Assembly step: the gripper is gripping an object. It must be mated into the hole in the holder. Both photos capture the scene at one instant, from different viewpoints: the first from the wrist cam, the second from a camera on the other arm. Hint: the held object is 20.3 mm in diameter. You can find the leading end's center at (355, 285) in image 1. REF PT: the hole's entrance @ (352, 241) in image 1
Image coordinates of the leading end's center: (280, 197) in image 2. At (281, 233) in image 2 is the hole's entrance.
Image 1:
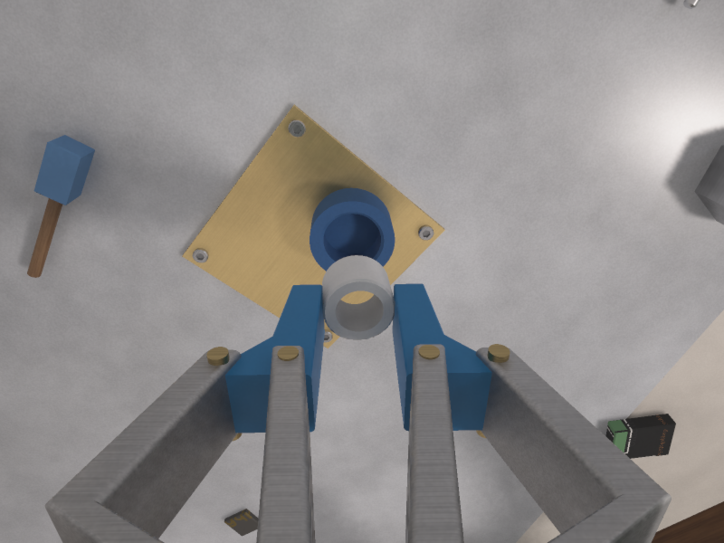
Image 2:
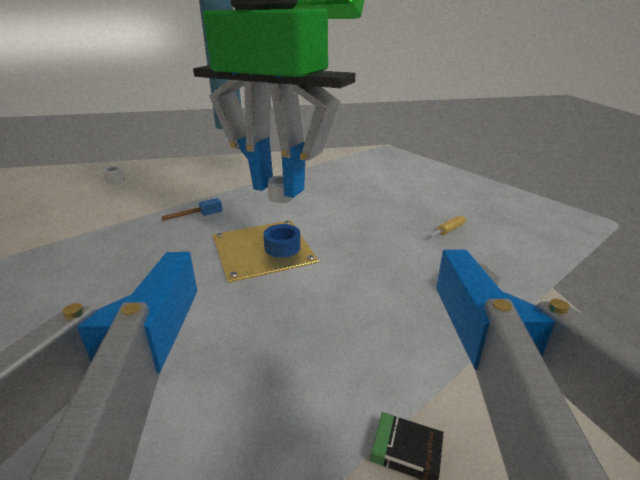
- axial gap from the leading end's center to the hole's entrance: 33.2 mm
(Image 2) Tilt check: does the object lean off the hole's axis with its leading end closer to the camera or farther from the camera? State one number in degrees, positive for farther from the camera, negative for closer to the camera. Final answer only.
1
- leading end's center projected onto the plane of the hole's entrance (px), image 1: (353, 239)
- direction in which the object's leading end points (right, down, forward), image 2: [-0.05, 0.84, 0.55]
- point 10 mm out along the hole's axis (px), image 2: (281, 222)
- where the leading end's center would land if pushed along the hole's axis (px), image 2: (282, 232)
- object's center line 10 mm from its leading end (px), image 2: (280, 185)
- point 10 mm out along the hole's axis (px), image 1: (353, 254)
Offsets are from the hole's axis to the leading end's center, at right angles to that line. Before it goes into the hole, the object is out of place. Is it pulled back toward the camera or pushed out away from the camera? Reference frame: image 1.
Pulled back
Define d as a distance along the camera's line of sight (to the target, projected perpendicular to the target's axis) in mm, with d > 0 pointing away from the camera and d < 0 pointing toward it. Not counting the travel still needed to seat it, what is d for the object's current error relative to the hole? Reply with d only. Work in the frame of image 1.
-0.8
